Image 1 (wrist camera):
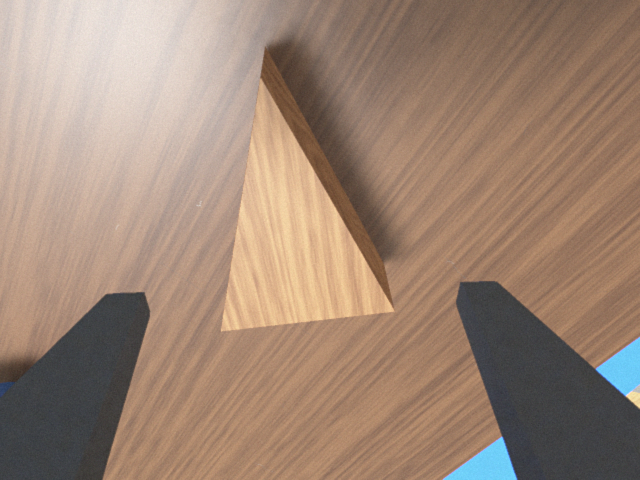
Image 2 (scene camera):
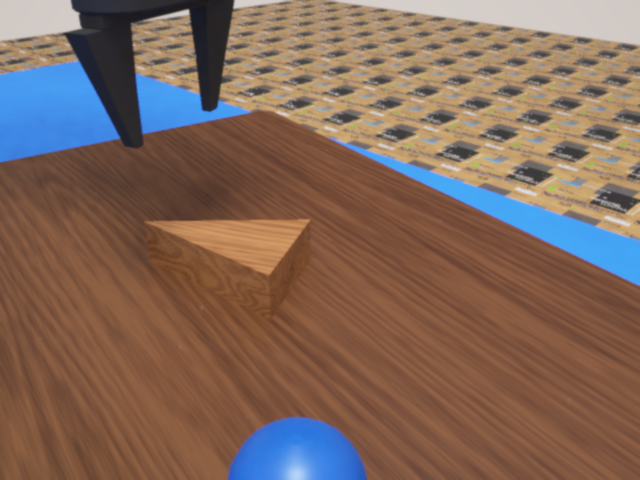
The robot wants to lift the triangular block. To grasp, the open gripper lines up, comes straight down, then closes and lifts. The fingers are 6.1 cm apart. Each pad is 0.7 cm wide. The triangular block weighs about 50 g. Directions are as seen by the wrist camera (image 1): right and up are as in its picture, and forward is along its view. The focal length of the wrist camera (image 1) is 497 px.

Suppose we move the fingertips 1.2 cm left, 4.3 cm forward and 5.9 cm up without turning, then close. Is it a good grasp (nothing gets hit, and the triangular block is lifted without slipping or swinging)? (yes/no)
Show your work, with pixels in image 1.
Open fingertips: (157, 71) and (373, 67)
Their height above the table: 1.5 cm
Way in: clear.
The fingers overlap it by 1.2 cm from their tips.
Width at the pads: 0.3 cm
Once gripped, the pads press on it about 20° from head-on.
Weight: about 50 g
Center of mass: (294, 234), 5.9 cm horizontally from the middle of where it's gripped
The pads can hold that.
Answer: yes
